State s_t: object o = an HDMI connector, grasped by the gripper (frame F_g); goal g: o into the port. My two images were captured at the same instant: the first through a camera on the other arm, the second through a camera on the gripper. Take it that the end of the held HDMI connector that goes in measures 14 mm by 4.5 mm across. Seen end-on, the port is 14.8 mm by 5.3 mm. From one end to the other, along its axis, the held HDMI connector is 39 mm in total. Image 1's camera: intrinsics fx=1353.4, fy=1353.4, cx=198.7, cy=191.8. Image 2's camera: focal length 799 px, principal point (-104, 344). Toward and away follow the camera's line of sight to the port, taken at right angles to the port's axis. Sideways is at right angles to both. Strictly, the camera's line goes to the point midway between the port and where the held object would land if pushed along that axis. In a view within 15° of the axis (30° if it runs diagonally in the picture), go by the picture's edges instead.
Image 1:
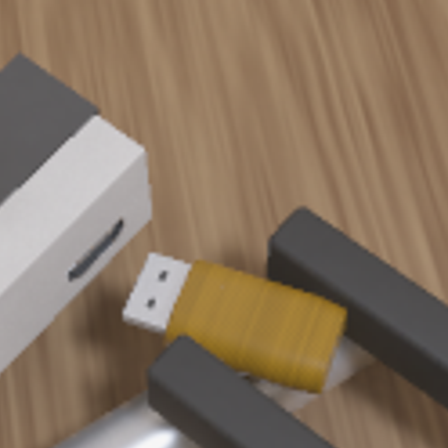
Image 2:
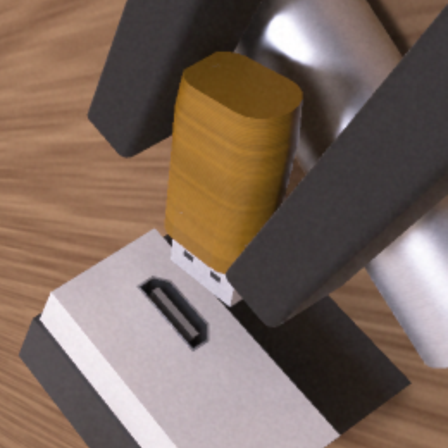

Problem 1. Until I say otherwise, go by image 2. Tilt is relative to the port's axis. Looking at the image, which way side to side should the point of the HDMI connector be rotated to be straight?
Left
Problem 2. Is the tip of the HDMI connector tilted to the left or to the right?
The tip is tilted to the right.
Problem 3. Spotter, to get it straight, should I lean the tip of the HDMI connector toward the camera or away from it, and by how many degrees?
Away from the camera, 4.5°
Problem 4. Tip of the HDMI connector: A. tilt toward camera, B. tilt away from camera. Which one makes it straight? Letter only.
B
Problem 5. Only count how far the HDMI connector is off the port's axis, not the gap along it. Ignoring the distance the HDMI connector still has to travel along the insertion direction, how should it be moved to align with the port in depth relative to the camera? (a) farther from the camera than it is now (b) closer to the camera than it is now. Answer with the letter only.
b
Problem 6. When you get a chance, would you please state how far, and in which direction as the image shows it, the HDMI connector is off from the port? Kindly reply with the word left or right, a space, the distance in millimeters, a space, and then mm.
right 0.9 mm
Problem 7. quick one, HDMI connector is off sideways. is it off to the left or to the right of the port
to the right
